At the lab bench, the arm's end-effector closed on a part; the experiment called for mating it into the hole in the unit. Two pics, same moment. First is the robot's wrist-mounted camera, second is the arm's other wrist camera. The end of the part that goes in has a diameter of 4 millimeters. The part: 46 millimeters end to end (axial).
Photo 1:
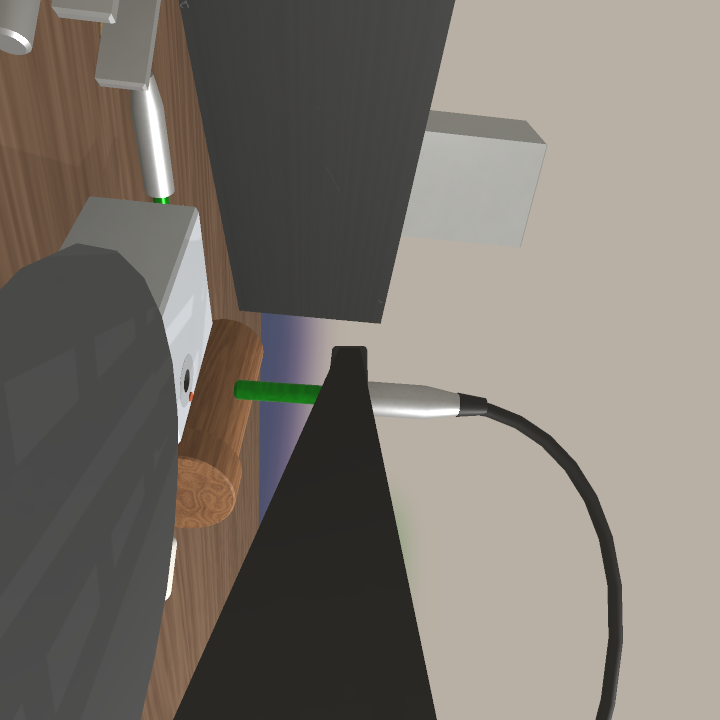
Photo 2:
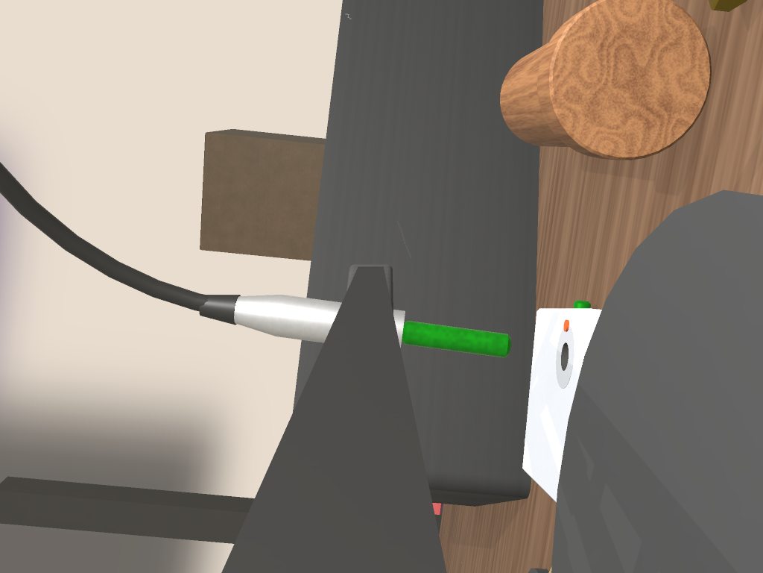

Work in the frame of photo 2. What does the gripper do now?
Swing the part's tail end 2° toward the bottom of the picture and 3° toward the viewer, pivoting on its tip. Move the part 0.8 mm toward the bottom of the picture. Then push it straight in.
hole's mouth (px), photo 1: (186, 380)
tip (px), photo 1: (234, 389)
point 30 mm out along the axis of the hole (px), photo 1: (336, 393)
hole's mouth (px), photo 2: (564, 356)
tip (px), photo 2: (509, 346)
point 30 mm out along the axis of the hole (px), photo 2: (386, 339)
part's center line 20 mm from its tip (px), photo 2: (390, 330)
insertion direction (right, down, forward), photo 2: [0.99, 0.10, 0.03]
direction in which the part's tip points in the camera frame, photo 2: [0.99, 0.13, -0.02]
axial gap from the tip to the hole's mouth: 9.5 mm
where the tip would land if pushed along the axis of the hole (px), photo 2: (566, 351)
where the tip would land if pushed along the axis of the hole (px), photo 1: (186, 385)

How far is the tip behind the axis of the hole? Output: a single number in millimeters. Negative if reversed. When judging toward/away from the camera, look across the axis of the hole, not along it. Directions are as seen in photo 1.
+0.4

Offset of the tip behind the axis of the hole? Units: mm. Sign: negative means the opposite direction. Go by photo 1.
+0.4
